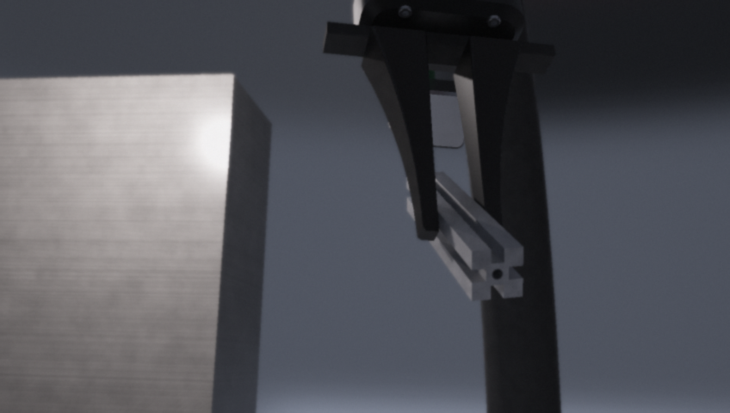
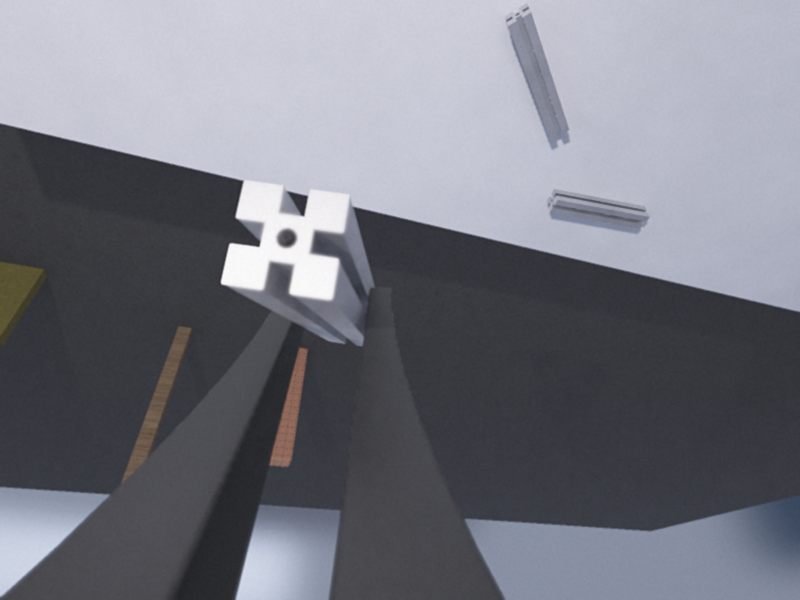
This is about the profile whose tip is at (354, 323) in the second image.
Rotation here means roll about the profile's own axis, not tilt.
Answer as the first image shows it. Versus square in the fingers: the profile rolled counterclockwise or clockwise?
Counterclockwise
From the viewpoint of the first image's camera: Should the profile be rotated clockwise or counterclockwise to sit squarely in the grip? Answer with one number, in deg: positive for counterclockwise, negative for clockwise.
-8
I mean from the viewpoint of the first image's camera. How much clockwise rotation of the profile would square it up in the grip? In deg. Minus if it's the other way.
+8
